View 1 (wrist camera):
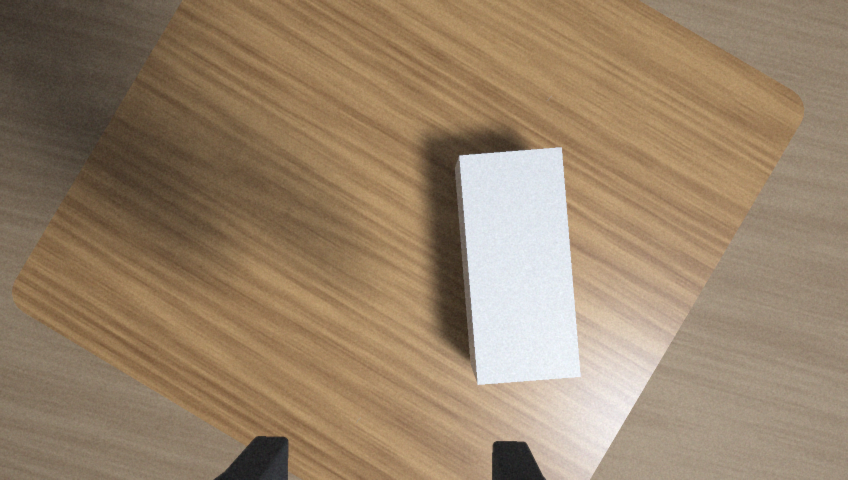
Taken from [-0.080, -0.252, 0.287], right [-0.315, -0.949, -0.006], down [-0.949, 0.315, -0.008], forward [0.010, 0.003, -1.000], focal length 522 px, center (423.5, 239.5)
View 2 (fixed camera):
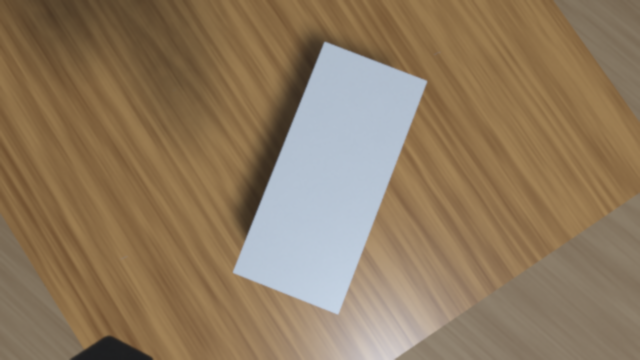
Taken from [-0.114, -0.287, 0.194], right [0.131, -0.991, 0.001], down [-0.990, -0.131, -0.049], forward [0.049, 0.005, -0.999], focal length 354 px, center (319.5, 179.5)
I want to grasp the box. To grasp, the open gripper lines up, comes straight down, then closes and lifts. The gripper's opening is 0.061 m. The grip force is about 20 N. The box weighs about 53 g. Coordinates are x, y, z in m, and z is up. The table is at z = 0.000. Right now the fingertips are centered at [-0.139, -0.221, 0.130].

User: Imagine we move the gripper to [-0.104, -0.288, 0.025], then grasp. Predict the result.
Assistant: It's held firmly, and lifts cleanly.

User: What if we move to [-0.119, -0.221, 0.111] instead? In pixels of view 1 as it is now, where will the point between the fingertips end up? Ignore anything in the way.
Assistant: [374, 382]
